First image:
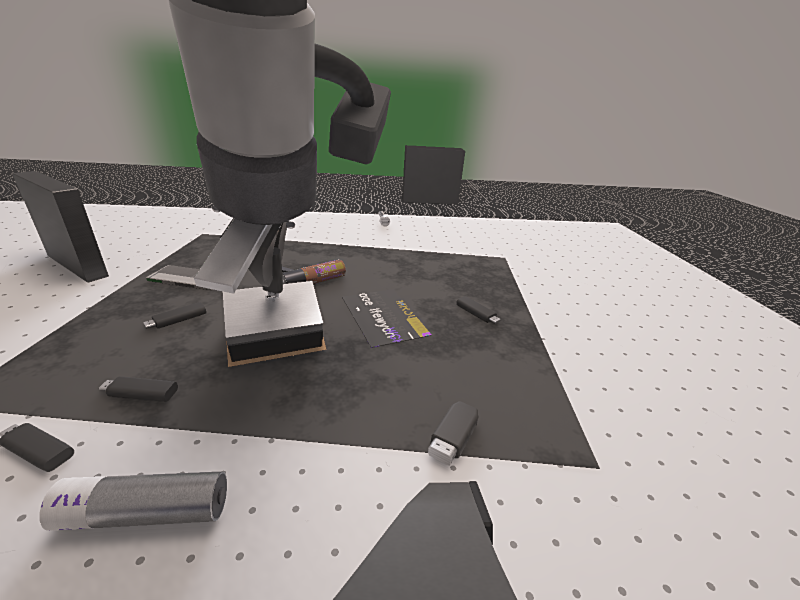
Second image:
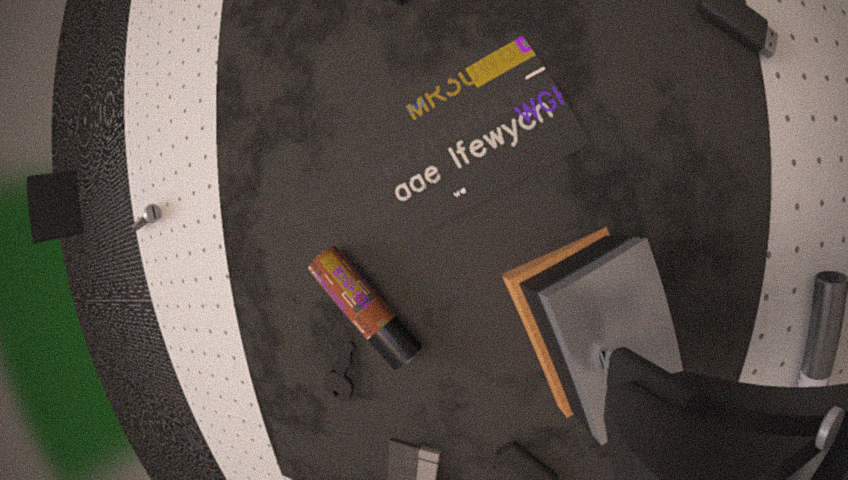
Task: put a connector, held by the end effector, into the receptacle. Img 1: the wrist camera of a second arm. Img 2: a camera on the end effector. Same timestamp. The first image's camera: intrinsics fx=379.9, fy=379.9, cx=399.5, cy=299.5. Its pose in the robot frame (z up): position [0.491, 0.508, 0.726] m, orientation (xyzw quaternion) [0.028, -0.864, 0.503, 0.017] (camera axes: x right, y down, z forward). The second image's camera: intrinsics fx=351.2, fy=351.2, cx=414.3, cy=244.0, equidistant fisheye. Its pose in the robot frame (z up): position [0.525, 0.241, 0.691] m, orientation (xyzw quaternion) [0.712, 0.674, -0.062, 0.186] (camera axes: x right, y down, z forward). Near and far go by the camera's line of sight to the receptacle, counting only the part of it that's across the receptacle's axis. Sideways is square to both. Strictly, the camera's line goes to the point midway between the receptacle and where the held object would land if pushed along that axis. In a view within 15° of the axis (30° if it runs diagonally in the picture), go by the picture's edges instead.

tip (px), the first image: (273, 295)
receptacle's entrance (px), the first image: (272, 296)
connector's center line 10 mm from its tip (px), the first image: (272, 286)
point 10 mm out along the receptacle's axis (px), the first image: (271, 287)
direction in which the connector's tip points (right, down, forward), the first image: [-0.19, 0.65, 0.74]
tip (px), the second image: (607, 361)
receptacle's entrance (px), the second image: (604, 361)
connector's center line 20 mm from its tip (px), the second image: (638, 383)
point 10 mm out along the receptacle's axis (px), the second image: (618, 371)
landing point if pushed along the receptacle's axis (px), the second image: (605, 359)
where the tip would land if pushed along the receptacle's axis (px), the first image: (273, 296)
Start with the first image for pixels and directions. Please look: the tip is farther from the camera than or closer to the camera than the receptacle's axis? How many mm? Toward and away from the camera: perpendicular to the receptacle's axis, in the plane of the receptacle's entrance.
0.5 mm closer
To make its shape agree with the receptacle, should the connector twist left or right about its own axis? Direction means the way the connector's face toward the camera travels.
right
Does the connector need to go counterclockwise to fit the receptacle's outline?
Yes
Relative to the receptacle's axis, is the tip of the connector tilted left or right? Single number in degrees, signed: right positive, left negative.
0
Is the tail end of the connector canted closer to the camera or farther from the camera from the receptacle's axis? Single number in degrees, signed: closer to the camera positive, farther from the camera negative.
-1
